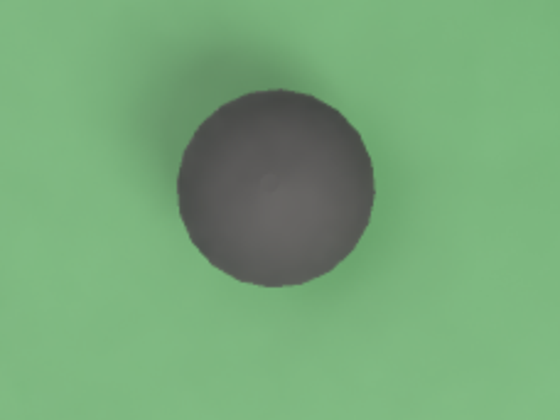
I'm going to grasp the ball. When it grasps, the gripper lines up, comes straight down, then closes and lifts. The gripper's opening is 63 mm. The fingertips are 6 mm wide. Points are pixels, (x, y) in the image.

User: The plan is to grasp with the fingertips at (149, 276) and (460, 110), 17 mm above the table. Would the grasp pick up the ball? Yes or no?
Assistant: Yes
